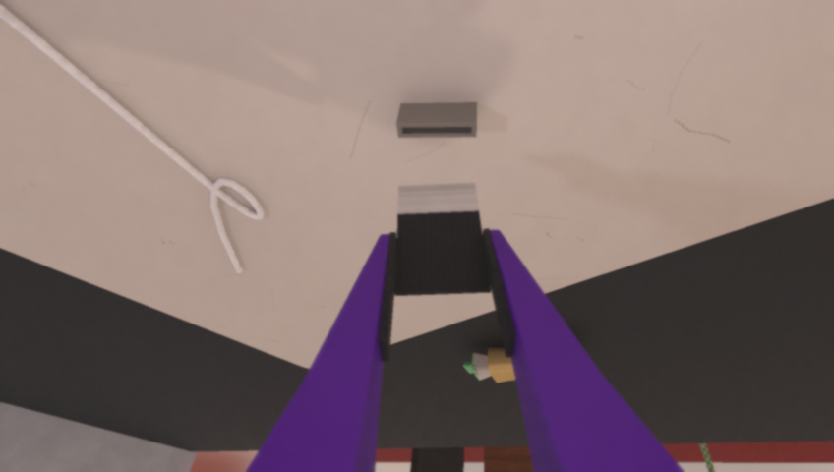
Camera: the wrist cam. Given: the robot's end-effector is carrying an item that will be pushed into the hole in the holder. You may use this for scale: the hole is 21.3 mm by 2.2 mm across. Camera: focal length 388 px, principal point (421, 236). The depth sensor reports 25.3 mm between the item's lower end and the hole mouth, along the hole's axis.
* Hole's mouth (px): (436, 130)
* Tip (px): (436, 185)
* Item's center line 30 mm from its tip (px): (442, 282)
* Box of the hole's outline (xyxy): [401, 127, 471, 134]
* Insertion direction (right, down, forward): [0.09, -0.77, 0.63]
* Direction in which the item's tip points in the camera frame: [-0.01, -0.77, 0.63]
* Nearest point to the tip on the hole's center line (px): (430, 188)
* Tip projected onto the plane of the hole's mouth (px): (442, 127)
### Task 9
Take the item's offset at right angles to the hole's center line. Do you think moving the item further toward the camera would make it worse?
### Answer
Yes
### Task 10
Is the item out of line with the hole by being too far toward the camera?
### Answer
Yes
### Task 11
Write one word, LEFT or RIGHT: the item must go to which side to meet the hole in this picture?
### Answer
LEFT
